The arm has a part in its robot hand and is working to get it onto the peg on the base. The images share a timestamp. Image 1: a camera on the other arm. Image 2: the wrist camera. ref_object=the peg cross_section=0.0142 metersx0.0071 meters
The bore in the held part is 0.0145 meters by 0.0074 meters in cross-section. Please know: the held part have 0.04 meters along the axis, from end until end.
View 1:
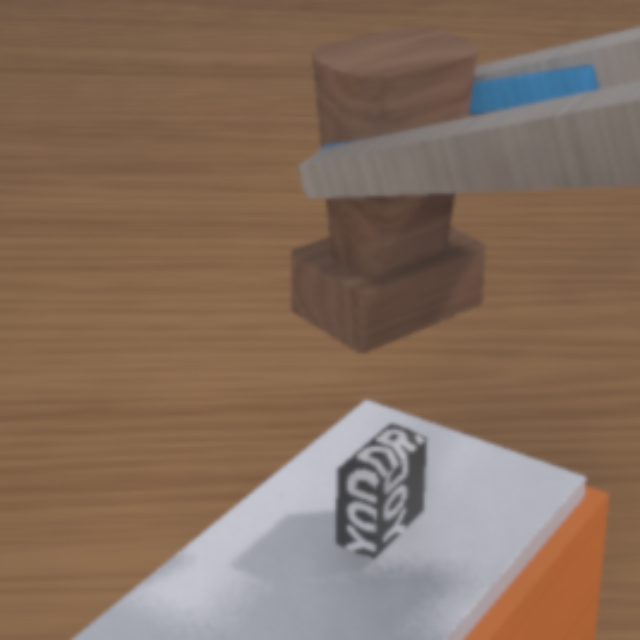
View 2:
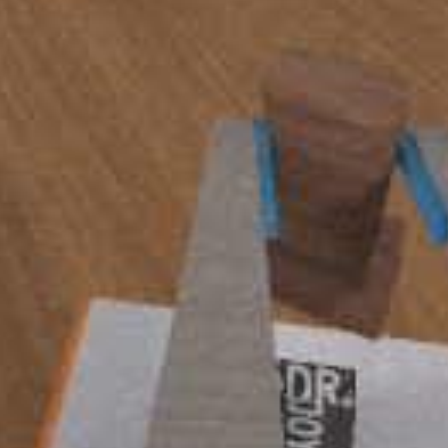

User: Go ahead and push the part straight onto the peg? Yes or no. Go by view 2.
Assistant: No. Twist the part 17° anticlockwise, as seen from its upper end. Then guide it straight on.

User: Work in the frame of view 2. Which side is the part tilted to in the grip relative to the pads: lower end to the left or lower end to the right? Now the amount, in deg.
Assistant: 0°

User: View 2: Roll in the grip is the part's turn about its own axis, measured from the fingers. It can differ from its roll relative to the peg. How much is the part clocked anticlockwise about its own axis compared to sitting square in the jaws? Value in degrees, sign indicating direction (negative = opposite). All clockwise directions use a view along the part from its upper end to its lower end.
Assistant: -23
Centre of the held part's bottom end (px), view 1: (388, 307)
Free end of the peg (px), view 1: (383, 443)
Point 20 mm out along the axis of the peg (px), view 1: (387, 327)
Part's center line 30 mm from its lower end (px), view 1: (394, 117)
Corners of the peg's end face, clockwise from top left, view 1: (353, 456), (392, 423), (412, 430), (373, 463)
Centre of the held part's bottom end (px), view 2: (322, 276)
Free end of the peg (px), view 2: (316, 375)
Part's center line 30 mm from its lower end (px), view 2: (331, 134)
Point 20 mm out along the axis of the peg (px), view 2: (321, 291)
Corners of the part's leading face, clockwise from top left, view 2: (275, 217), (402, 264), (378, 345), (240, 288)
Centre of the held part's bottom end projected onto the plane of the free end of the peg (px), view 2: (316, 375)
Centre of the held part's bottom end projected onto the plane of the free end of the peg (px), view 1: (383, 443)
